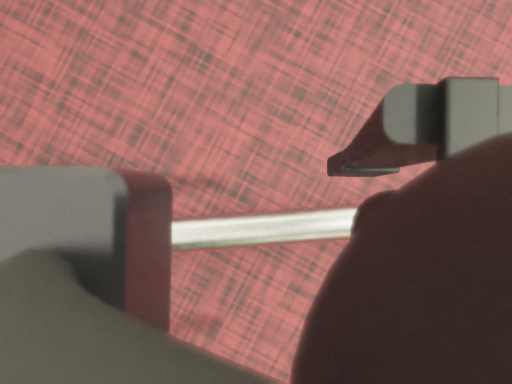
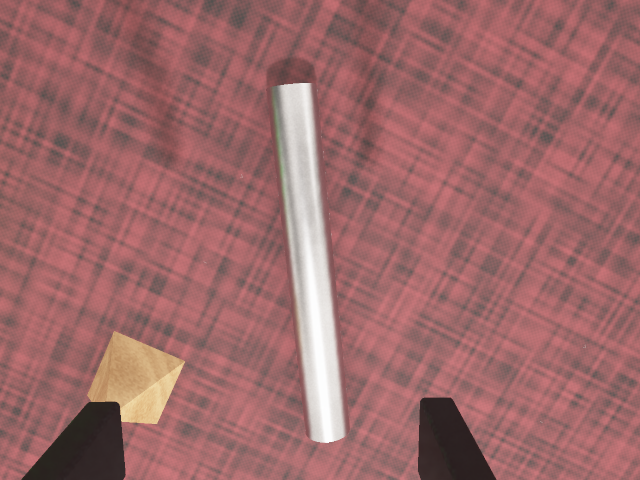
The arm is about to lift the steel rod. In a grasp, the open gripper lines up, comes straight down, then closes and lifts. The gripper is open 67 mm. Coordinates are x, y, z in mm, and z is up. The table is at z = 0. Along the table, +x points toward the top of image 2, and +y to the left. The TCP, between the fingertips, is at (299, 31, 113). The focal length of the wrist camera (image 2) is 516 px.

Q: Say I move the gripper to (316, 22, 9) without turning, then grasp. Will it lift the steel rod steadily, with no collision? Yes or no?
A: Yes
